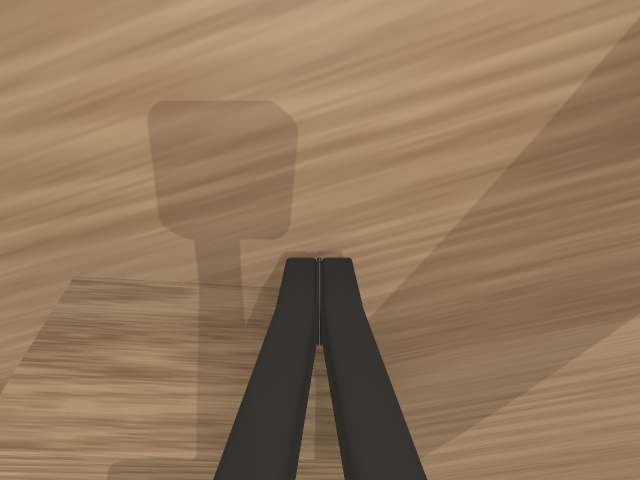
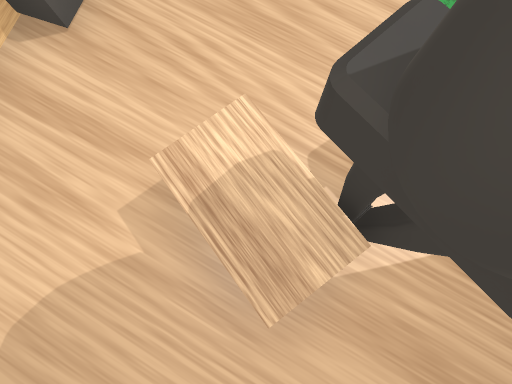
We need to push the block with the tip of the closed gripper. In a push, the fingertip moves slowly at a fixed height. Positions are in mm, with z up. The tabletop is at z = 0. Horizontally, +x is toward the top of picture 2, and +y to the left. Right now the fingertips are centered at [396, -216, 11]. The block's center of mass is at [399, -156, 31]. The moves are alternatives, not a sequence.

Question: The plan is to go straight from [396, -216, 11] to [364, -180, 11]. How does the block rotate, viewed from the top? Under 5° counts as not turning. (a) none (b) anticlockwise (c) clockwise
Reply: c

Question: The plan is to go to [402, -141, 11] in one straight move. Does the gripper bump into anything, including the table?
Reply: Yes.

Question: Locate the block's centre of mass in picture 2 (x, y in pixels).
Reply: [256, 211]

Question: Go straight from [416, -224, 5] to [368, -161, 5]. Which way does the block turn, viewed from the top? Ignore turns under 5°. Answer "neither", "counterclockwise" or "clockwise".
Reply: clockwise

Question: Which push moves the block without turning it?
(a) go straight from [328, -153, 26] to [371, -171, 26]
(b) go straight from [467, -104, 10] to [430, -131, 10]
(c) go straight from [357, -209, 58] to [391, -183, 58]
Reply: (b)

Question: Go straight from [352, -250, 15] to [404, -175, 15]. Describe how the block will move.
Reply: It slides, and turns counterclockwise by about 15° (seen from above).

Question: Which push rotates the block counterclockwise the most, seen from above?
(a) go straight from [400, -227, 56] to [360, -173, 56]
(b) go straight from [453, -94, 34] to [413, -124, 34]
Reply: (b)

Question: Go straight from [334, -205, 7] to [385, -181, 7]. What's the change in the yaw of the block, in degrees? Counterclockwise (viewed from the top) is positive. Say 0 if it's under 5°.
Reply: 10

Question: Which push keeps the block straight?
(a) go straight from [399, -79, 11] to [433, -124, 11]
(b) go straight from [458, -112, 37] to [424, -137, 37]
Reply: (b)
